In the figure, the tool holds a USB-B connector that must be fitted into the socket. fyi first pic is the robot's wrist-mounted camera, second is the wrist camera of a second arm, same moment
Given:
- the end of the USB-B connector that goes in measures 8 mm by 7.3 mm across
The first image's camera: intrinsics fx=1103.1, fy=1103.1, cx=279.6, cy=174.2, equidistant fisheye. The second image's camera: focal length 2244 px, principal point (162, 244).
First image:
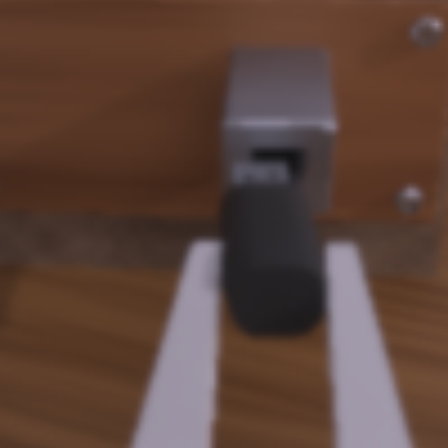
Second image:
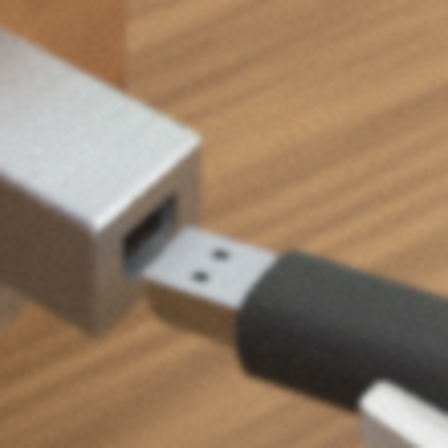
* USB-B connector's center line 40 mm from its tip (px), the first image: (278, 302)

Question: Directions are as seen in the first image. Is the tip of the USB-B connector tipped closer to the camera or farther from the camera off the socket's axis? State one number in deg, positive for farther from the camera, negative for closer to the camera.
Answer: 11
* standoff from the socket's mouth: 5 mm
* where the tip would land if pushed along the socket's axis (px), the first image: (259, 169)
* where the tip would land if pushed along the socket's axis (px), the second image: (132, 256)
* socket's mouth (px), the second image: (150, 240)
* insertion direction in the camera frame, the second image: [-0.78, -0.45, 0.43]
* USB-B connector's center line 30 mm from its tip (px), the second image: (432, 366)
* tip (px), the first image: (259, 185)

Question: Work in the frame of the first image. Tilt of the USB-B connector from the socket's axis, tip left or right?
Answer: left
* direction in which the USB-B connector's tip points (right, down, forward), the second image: [-0.81, -0.27, 0.52]
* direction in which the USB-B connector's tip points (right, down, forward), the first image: [-0.08, -0.34, 0.94]
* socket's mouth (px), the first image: (277, 170)
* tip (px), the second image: (168, 277)
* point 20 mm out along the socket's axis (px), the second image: (310, 332)
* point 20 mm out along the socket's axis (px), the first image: (277, 242)

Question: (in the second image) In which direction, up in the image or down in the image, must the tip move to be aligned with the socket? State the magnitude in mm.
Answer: up, 2 mm

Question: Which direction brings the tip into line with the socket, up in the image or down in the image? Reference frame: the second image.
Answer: up
